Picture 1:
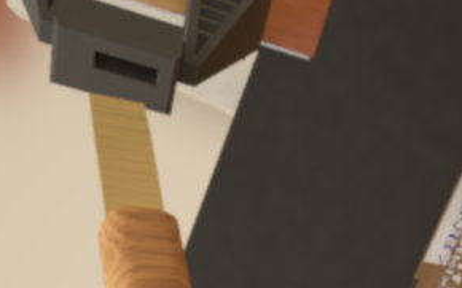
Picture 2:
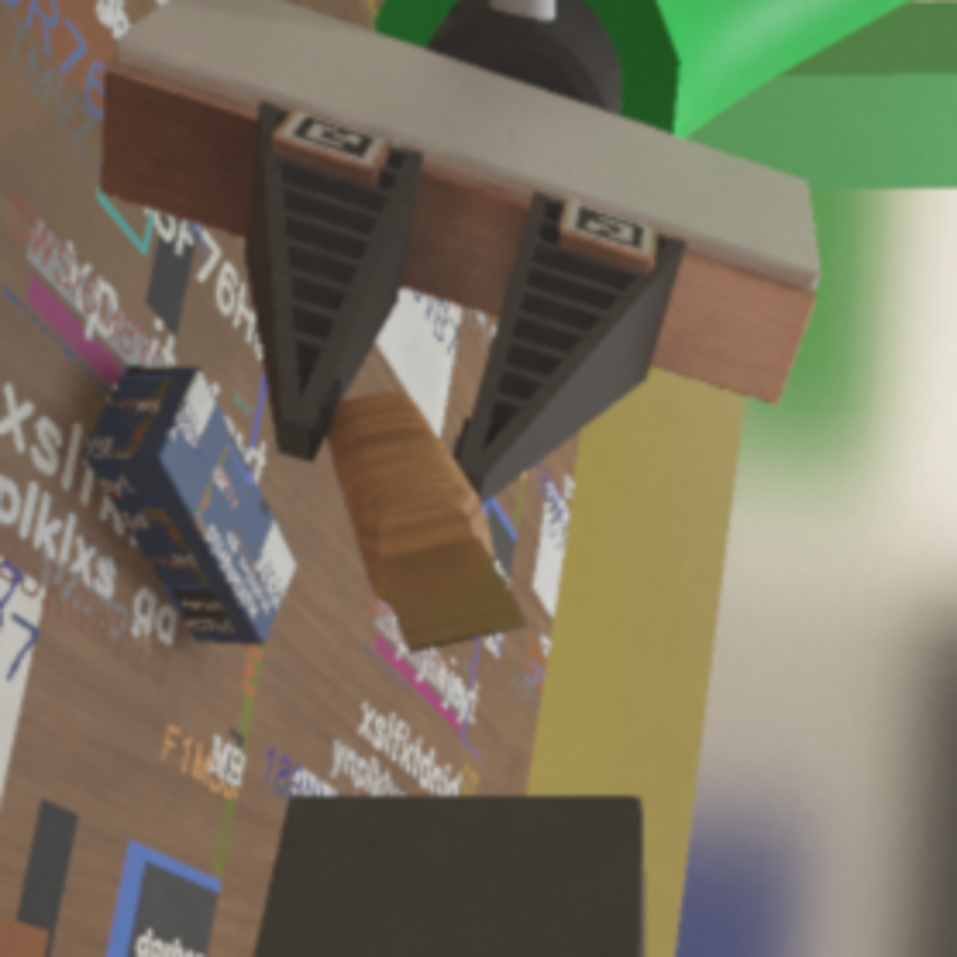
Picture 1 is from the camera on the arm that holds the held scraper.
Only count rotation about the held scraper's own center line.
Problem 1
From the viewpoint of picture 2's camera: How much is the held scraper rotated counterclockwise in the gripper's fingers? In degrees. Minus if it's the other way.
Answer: 25

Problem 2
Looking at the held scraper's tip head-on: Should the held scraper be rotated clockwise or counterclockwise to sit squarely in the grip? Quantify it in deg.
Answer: 25° clockwise

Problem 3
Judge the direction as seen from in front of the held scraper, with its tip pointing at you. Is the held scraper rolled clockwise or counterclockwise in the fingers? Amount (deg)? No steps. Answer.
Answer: 25° counterclockwise

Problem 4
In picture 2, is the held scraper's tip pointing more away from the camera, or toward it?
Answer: toward
